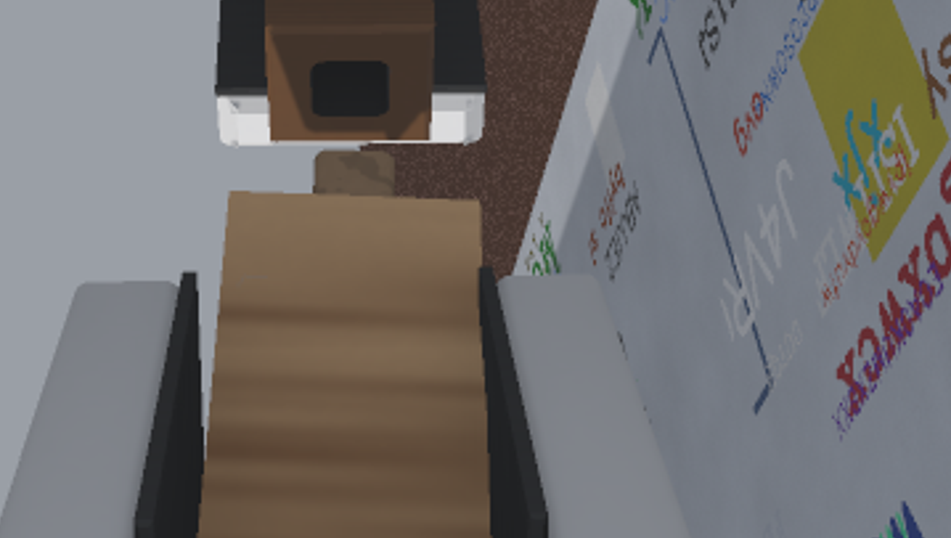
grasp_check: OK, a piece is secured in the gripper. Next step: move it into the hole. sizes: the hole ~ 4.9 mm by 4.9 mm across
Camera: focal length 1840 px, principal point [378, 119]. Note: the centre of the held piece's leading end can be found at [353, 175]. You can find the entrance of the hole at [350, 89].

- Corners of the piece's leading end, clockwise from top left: [315, 147], [395, 150], [391, 202], [313, 199]
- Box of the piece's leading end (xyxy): [313, 147, 395, 202]
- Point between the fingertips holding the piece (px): [340, 424]
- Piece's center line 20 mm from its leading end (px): [345, 467]
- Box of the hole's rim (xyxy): [309, 60, 390, 117]
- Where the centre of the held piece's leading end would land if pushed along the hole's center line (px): [351, 79]
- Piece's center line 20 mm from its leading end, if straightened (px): [360, 466]

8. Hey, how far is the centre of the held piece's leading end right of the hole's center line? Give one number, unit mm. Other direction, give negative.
0

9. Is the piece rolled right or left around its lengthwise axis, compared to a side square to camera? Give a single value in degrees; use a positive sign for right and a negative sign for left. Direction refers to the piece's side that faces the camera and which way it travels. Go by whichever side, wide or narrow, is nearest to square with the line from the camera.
1

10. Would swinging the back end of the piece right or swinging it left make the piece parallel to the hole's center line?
Right

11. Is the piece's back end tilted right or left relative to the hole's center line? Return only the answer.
Left

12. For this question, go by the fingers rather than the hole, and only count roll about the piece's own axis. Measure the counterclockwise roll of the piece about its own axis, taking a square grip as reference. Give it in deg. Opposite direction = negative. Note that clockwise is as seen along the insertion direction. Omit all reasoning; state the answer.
-2

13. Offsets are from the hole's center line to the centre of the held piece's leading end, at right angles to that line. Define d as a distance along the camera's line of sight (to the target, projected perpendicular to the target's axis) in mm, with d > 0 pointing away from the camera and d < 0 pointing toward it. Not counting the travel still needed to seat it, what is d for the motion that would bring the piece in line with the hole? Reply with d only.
1

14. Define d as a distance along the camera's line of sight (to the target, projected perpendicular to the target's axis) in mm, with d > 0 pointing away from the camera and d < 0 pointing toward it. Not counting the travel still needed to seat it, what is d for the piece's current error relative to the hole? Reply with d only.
-1
